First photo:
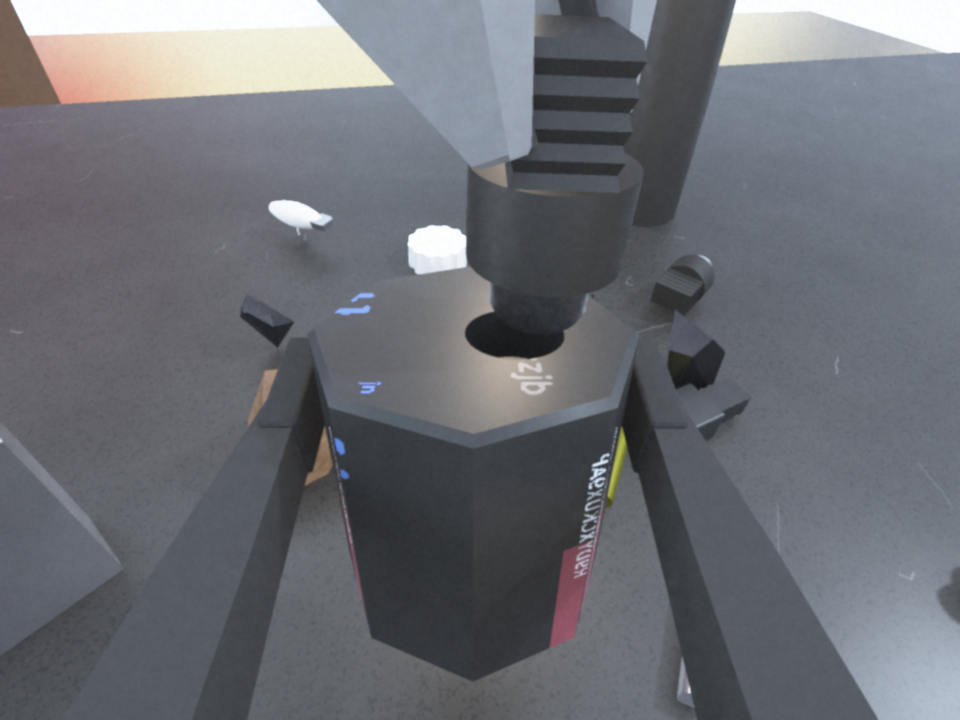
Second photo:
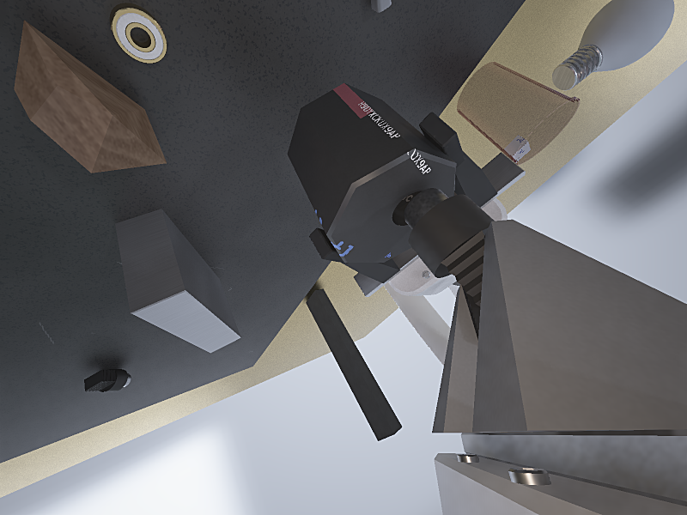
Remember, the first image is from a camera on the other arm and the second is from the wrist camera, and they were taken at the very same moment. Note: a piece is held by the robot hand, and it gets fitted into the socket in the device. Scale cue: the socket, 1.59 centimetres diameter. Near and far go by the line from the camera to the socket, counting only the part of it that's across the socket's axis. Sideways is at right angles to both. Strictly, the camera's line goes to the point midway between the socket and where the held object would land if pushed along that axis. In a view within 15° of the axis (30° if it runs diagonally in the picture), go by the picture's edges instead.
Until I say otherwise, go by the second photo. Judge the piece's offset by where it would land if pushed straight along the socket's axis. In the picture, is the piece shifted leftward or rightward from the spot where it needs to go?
It's shifted rightward.

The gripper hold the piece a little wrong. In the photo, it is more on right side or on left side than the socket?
Right side

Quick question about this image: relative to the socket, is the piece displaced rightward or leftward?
It's displaced rightward.

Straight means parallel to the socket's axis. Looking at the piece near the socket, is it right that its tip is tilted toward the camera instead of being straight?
Yes

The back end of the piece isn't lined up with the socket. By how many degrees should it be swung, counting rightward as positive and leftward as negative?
-2°

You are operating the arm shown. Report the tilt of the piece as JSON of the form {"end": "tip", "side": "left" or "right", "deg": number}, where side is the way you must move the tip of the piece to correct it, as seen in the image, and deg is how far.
{"end": "tip", "side": "right", "deg": 2}

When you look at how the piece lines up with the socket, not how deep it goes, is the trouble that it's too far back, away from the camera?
No
